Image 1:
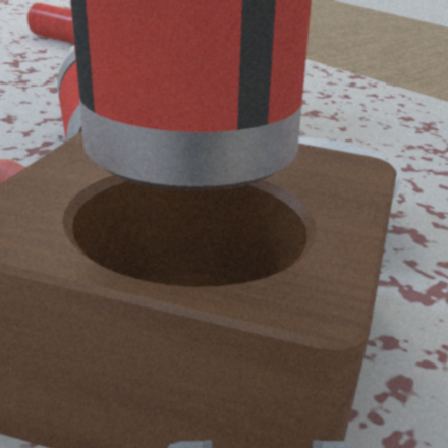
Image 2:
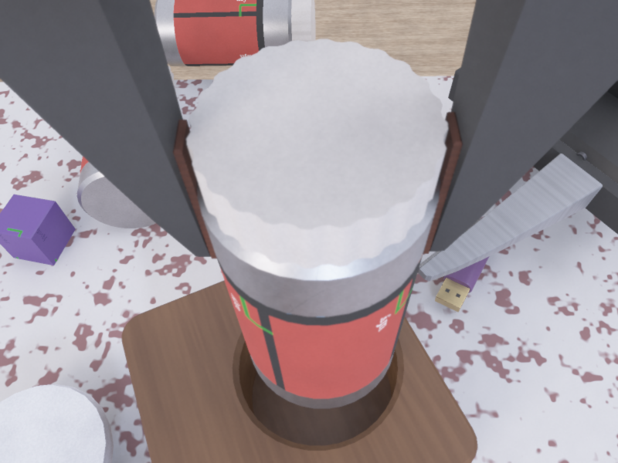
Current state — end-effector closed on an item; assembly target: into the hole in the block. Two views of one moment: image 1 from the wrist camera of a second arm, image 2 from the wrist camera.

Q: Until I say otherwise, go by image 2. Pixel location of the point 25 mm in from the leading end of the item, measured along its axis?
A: (320, 304)
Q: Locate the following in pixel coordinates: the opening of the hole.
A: (317, 360)
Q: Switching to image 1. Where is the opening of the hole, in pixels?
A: (193, 216)
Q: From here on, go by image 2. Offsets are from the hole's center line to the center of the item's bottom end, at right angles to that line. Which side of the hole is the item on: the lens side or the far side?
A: the far side
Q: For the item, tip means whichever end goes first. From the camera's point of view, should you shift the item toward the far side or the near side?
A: The near side
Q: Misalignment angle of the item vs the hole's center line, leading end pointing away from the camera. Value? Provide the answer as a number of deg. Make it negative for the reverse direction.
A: 2
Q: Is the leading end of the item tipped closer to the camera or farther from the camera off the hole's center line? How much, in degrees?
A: 2 degrees farther
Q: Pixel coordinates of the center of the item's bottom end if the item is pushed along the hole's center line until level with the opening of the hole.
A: (323, 358)
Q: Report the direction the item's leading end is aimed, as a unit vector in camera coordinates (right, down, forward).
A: [0.03, 0.55, 0.84]
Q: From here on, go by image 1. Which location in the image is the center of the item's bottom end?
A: (192, 149)
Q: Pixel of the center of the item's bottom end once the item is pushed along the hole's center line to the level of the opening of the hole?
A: (189, 220)
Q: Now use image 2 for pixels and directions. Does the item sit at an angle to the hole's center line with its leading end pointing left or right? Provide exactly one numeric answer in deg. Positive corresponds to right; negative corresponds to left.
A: -1
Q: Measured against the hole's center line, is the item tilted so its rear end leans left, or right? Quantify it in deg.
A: 1 degree right
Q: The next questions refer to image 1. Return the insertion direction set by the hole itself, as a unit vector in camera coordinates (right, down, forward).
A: [-0.10, 0.86, 0.50]
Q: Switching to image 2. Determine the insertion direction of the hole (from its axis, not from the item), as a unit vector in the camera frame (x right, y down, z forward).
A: [0.06, 0.57, 0.82]
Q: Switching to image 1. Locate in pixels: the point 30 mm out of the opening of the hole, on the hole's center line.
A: (198, 95)
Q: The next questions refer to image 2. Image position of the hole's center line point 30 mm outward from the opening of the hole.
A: (313, 324)
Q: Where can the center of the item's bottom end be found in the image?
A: (321, 337)
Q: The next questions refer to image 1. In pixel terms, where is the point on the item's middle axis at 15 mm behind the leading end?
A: (192, 83)
